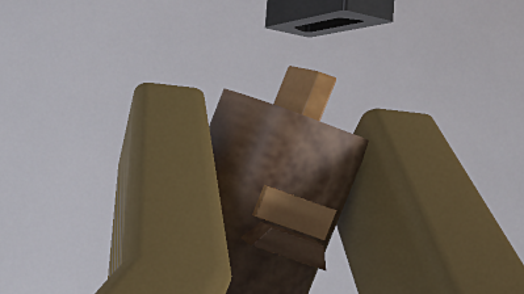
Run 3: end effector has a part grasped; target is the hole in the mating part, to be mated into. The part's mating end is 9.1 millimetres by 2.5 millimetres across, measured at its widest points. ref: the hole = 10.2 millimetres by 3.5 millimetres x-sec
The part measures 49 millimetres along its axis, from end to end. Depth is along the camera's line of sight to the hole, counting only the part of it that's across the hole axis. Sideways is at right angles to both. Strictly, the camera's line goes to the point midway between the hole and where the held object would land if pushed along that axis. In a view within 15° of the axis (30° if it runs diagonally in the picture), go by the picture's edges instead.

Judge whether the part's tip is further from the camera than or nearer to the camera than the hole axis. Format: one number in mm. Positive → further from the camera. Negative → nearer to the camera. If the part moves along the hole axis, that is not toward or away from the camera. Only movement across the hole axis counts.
1
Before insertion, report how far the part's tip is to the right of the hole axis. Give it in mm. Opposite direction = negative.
-1
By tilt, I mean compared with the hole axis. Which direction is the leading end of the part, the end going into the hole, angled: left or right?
right
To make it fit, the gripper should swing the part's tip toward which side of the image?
Left
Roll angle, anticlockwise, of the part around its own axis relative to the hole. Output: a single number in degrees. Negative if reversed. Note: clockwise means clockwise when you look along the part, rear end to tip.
9
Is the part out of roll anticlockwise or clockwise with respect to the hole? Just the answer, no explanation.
anticlockwise
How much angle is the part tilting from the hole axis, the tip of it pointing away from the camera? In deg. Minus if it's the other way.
-5
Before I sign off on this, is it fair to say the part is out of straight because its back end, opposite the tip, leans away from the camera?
Yes
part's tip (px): [310, 71]
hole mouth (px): [325, 25]
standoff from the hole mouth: 6 mm
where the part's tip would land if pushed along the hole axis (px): [313, 26]
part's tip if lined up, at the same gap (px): [322, 70]
